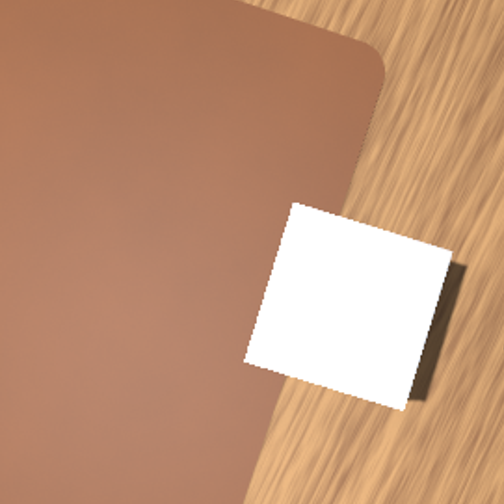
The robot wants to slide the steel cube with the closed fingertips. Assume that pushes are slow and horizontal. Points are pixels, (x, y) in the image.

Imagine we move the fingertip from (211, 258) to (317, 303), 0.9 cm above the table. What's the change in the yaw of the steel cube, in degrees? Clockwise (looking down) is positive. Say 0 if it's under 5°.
0
